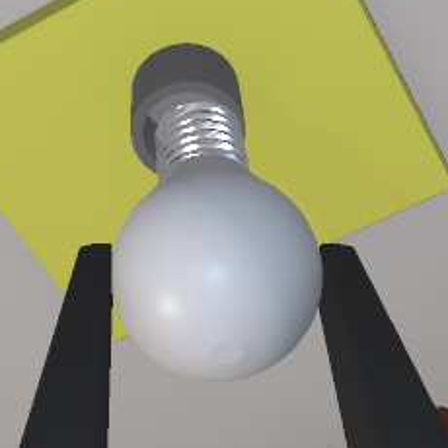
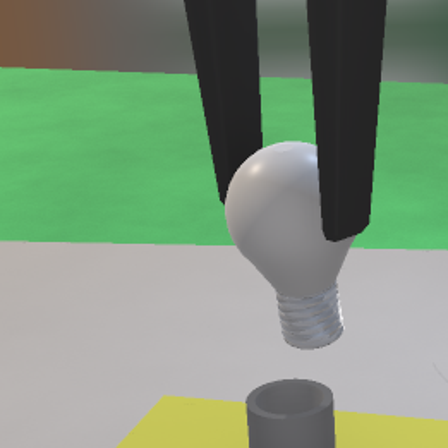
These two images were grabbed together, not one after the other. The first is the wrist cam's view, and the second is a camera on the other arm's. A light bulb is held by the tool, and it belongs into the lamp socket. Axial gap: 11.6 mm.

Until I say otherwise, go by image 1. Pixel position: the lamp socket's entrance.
(188, 133)

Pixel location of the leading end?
(198, 133)

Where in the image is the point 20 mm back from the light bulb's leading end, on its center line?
(211, 235)

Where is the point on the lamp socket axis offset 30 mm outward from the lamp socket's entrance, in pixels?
(196, 251)

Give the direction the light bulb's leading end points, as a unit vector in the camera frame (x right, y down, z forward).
[-0.04, -0.64, 0.77]

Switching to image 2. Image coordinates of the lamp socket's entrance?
(289, 398)

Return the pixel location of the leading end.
(313, 333)

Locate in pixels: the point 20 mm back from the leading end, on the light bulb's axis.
(298, 241)

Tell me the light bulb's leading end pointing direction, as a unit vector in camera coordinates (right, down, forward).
[0.10, 0.88, 0.47]

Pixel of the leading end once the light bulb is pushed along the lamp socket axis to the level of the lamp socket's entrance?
(316, 388)

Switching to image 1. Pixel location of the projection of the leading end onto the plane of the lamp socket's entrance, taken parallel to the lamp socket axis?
(194, 94)

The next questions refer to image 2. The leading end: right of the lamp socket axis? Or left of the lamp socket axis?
right

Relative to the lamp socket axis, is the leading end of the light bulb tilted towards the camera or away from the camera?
away

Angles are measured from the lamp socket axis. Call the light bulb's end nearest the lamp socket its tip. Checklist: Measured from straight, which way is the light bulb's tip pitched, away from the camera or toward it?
The tip is pitched 8° away from the camera.

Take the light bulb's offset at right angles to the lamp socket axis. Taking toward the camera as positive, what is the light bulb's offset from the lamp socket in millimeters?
-3.6 mm

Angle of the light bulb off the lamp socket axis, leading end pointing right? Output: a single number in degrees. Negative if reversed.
5

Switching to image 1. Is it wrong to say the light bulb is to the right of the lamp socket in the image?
No

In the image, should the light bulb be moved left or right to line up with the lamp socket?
Left

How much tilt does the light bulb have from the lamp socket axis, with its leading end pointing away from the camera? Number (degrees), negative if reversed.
-9
